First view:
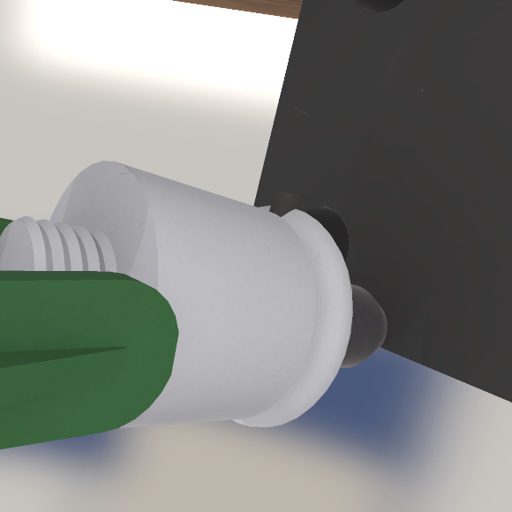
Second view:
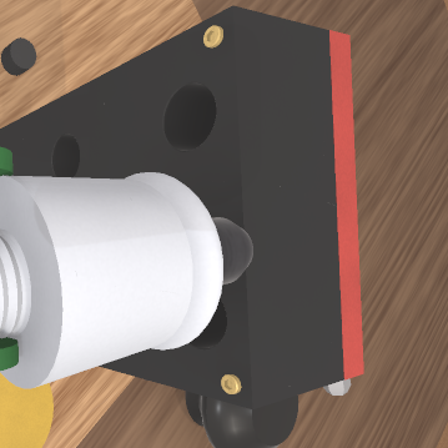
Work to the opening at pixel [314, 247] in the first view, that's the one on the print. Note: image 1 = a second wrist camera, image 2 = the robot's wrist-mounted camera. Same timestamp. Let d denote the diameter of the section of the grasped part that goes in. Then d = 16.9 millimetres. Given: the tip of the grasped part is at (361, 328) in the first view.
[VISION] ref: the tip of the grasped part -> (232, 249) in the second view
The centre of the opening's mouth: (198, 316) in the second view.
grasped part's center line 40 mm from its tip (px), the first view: (205, 309)
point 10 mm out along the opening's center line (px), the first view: (282, 243)
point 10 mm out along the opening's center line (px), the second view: (172, 320)
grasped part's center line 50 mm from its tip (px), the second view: (66, 273)
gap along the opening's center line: 1.3 mm
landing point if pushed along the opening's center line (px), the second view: (235, 248)
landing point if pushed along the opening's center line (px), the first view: (365, 328)

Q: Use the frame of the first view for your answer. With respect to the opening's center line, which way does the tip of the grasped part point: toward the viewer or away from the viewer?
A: toward

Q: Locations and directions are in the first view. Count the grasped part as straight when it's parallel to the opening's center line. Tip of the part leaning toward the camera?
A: Yes

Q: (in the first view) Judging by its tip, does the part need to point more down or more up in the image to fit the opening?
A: up

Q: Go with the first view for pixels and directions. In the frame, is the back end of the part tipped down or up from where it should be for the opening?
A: up

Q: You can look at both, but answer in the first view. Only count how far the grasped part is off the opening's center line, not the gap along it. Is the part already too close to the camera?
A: Yes
